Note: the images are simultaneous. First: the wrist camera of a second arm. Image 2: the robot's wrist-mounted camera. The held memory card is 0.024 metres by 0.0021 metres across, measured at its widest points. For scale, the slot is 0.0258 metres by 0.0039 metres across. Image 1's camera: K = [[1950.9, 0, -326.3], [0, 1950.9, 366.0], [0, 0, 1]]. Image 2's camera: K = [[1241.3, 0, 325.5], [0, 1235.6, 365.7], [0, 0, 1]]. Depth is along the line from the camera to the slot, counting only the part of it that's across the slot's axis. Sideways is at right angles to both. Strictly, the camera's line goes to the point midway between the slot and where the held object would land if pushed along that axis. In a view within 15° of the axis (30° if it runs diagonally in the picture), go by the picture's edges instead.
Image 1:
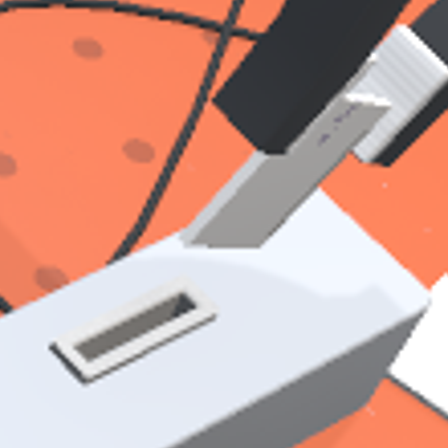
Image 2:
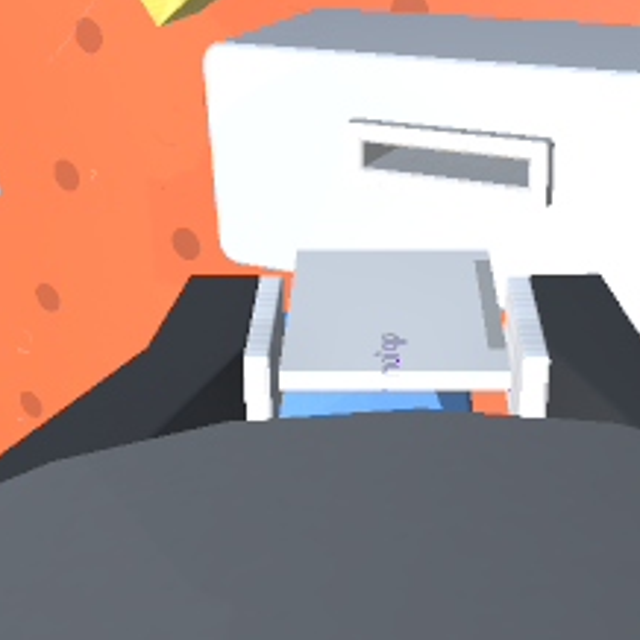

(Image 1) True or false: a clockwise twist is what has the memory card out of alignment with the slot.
True
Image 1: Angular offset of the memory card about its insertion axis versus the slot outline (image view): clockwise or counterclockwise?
clockwise
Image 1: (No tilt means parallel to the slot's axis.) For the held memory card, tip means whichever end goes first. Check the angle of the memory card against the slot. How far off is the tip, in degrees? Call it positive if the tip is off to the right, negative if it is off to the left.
-16°
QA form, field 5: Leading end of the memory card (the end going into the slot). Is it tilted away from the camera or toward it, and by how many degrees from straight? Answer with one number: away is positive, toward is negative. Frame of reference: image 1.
-24°
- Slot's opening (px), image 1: (137, 324)
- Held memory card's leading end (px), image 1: (219, 244)
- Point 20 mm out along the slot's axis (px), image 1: (172, 248)
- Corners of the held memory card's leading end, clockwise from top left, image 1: (177, 238), (251, 241), (259, 249), (185, 247)
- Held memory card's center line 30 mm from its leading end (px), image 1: (345, 106)
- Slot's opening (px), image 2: (441, 164)
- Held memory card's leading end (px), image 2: (392, 257)
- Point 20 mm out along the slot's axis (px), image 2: (373, 207)
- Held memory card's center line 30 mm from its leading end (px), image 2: (394, 372)
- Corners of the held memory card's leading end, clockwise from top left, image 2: (297, 249), (488, 249), (487, 264), (297, 264)
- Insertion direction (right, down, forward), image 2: [0.51, -0.40, 0.77]
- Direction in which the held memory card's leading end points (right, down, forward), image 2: [0.04, -0.48, 0.87]
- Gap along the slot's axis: 23.7 mm
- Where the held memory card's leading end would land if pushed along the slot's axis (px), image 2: (470, 201)
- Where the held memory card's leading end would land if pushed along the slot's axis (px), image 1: (174, 334)
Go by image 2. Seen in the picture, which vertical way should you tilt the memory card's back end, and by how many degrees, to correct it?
Up, 19°
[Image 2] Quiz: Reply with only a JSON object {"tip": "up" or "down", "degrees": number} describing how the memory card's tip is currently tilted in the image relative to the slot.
{"tip": "up", "degrees": 19}
